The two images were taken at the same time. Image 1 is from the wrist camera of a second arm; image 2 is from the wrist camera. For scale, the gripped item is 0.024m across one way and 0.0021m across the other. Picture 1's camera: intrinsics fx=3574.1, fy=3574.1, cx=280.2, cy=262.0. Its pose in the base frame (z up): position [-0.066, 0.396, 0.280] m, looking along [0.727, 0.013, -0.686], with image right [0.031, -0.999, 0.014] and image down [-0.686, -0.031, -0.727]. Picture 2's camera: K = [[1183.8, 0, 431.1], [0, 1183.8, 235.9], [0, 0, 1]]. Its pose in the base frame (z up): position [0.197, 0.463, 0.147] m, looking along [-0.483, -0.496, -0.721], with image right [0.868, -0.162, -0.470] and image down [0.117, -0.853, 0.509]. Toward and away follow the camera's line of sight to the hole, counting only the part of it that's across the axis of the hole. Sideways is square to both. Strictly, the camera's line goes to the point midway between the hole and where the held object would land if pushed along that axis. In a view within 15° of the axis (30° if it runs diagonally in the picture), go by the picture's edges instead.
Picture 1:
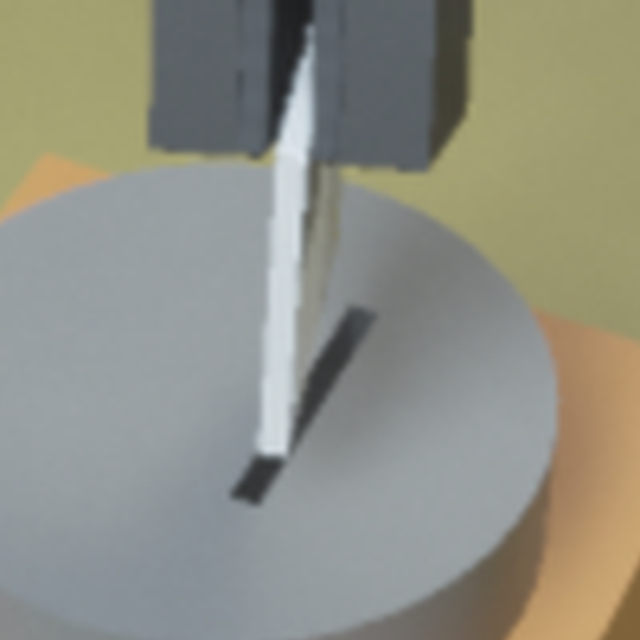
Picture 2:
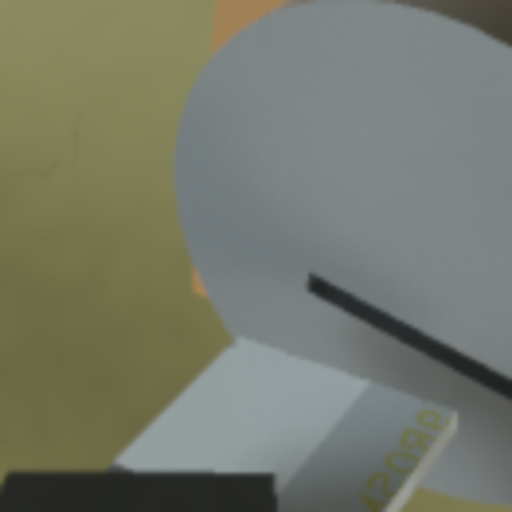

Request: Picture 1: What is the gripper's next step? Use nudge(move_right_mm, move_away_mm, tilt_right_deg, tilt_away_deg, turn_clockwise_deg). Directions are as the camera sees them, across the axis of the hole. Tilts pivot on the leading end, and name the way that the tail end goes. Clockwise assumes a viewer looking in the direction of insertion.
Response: nudge(0.7, 2.4, -2, 1, 14)
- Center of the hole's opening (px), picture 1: (306, 402)
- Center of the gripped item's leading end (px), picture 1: (299, 349)
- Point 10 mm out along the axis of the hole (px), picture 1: (308, 315)
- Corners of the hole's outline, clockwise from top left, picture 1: (350, 303), (379, 313), (258, 507), (228, 496)
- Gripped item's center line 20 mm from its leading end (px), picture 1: (312, 165)
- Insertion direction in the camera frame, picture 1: [-0.01, 0.73, 0.69]
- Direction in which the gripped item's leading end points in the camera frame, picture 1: [-0.04, 0.72, 0.69]
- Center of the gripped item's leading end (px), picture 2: (345, 379)
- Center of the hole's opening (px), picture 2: (412, 337)
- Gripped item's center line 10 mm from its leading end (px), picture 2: (285, 449)
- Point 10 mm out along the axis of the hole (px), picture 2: (359, 398)
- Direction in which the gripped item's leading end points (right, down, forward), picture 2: [0.47, -0.53, 0.70]
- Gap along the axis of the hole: 9 mm
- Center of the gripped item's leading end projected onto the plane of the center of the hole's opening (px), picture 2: (390, 328)
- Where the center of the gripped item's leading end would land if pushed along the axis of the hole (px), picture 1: (297, 423)
